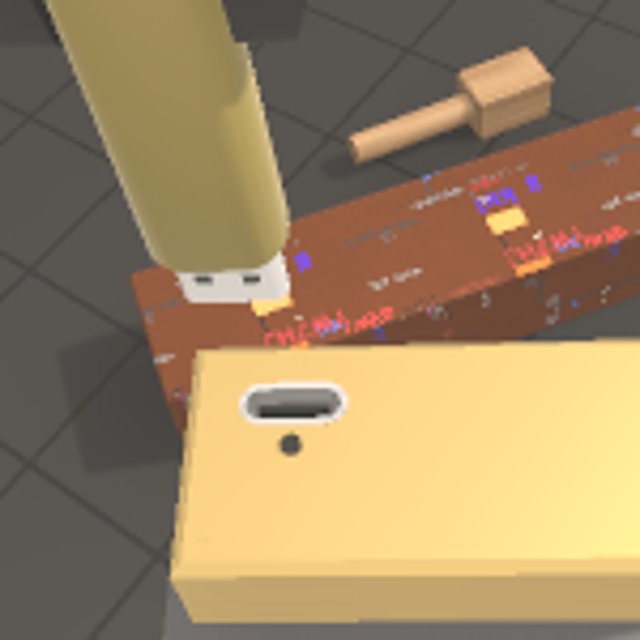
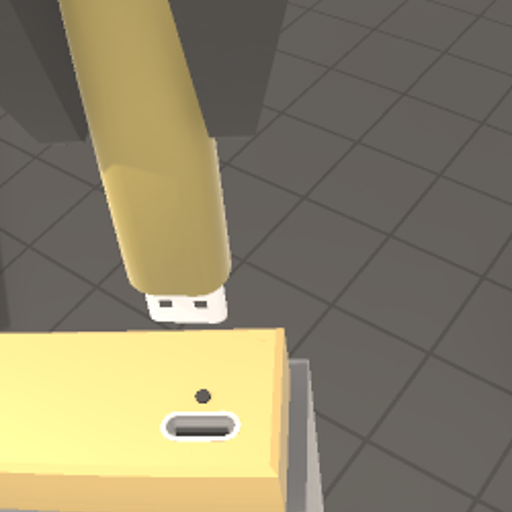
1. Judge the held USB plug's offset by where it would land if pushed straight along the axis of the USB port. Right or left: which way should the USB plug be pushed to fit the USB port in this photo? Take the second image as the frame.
It should be pushed to the left.
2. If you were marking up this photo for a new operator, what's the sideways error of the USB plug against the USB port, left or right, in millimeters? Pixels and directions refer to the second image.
Right, 2 mm
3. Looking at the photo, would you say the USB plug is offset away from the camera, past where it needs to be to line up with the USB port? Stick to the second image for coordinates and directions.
Yes
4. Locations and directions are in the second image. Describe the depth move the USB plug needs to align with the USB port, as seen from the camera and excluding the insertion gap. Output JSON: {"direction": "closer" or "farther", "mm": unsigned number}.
{"direction": "closer", "mm": 1}
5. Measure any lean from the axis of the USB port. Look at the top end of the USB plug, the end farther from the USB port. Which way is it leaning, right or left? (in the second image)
Right
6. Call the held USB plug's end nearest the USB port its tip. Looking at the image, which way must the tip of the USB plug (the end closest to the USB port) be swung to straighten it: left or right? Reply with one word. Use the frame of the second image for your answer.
right
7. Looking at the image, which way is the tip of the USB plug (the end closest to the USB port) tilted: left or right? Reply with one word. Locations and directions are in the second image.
left
